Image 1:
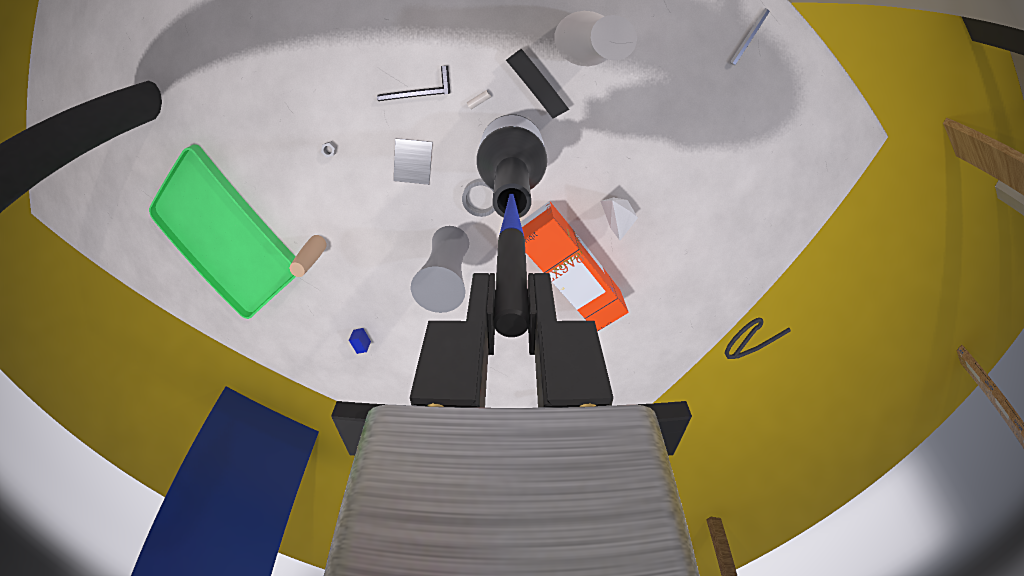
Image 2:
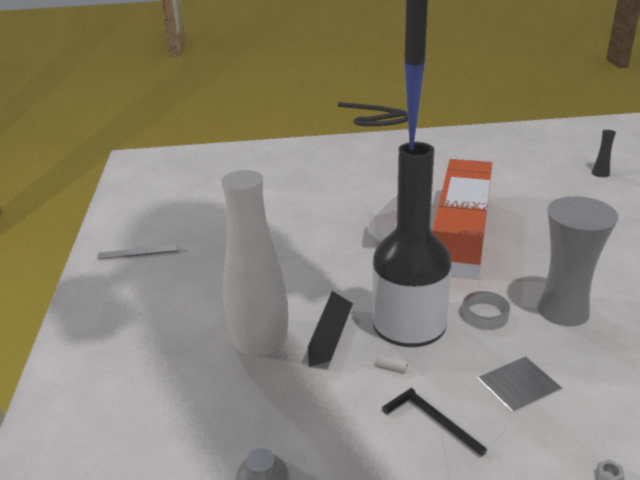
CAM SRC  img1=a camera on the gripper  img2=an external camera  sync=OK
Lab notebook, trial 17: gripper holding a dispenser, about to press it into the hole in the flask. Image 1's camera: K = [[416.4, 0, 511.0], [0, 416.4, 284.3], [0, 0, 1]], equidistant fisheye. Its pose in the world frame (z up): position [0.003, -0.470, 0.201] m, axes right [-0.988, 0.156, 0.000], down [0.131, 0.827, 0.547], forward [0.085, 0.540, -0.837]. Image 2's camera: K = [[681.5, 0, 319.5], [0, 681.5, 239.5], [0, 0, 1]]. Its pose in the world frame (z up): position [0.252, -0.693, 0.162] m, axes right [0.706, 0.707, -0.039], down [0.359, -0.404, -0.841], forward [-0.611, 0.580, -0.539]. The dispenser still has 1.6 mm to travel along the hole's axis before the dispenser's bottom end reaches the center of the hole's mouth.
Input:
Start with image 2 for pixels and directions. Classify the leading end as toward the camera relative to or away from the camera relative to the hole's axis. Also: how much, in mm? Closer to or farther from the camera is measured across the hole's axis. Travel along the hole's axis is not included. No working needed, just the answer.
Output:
3.2 mm toward
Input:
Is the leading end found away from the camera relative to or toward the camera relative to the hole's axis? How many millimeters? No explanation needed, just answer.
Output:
3.2 mm toward
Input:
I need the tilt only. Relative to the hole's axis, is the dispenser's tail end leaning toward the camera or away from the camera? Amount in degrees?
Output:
0 degrees
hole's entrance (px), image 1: [511, 201]
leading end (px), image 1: [511, 195]
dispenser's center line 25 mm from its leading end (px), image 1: [511, 213]
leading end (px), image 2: [411, 148]
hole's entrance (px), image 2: [416, 149]
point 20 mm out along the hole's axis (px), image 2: [417, 118]
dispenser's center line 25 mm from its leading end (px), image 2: [412, 110]
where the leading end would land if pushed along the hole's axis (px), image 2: [411, 151]
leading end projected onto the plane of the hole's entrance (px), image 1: [511, 194]
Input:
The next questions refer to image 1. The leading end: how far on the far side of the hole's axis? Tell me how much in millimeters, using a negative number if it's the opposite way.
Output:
-4.4
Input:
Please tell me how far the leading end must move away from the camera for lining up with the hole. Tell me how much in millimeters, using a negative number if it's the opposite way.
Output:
4.4
